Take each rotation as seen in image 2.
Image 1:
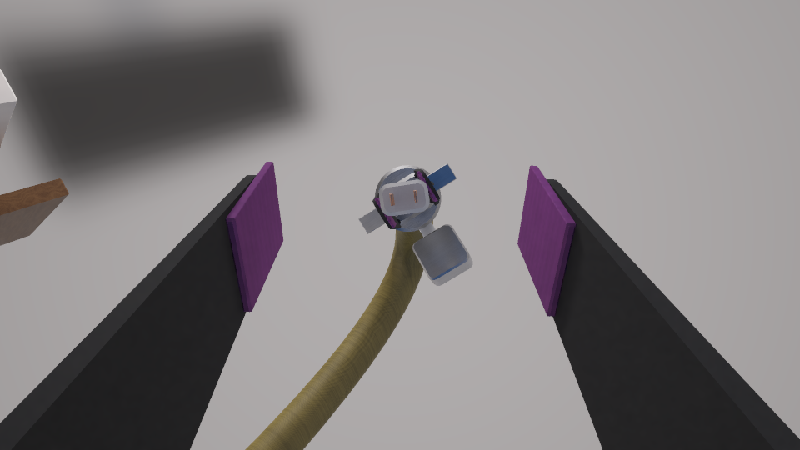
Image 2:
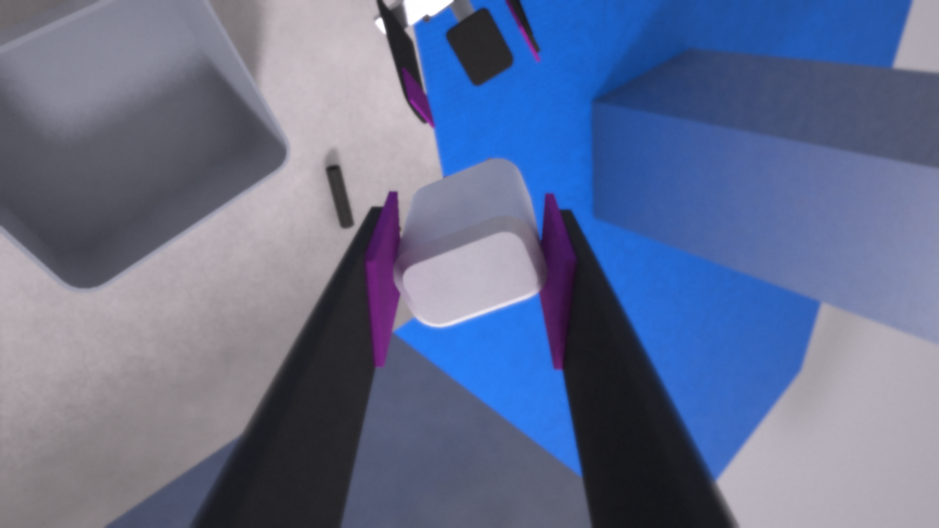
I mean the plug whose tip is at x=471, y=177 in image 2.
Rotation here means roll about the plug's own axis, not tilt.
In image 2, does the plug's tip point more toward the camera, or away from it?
Away

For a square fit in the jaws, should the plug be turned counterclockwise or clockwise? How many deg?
24 degrees clockwise

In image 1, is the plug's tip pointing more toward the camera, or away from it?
Toward
